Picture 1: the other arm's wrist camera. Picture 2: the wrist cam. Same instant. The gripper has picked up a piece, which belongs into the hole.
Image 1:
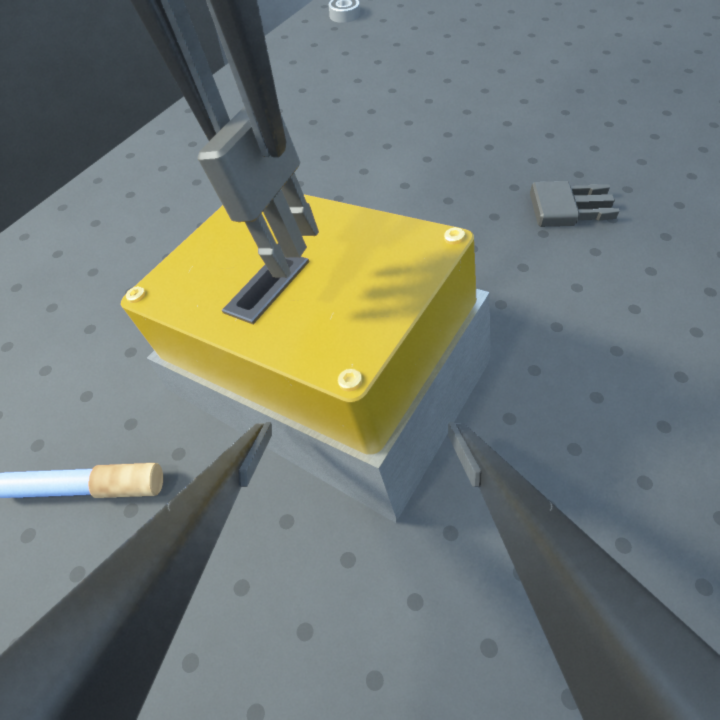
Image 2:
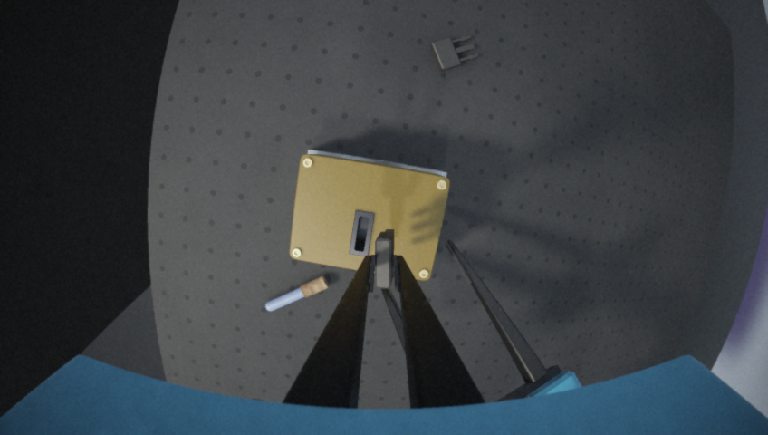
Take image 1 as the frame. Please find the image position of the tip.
(296, 253)

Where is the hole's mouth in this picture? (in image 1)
(265, 282)

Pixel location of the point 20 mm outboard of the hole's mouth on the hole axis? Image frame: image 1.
(242, 231)

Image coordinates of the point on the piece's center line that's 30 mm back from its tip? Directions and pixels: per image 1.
(249, 152)

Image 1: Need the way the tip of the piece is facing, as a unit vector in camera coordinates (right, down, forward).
[0.29, 0.66, 0.70]

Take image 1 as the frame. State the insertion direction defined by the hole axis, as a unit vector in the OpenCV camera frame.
[0.19, 0.62, 0.76]

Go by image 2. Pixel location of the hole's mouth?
(361, 234)

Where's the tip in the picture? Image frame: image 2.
(390, 245)

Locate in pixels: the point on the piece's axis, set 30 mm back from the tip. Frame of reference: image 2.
(384, 260)

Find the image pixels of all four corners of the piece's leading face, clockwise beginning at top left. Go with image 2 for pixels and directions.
(386, 229), (394, 229), (394, 261), (386, 261)

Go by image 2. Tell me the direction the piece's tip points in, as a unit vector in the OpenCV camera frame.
[0.12, -0.17, 0.98]

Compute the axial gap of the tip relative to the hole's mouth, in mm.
16.8 mm

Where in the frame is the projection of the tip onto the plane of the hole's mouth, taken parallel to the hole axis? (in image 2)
(389, 238)

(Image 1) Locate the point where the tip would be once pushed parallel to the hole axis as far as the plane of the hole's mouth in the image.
(312, 297)

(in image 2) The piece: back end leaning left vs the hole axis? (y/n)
yes

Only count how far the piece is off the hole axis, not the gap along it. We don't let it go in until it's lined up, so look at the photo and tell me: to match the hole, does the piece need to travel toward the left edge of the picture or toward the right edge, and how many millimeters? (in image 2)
Toward the left edge, 18.2 mm

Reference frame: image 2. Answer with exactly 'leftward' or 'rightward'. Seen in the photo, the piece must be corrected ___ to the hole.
leftward

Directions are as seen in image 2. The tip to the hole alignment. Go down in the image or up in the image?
up

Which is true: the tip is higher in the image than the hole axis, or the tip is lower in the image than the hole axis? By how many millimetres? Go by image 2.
lower, 2.7 mm

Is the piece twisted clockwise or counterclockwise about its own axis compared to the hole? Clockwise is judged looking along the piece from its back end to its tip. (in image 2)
counterclockwise

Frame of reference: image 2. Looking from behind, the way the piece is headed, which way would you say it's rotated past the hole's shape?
Counterclockwise.

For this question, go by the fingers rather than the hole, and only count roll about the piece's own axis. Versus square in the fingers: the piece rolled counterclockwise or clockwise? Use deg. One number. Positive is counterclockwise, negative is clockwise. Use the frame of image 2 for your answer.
0

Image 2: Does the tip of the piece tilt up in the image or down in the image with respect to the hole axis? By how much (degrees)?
down, 1°
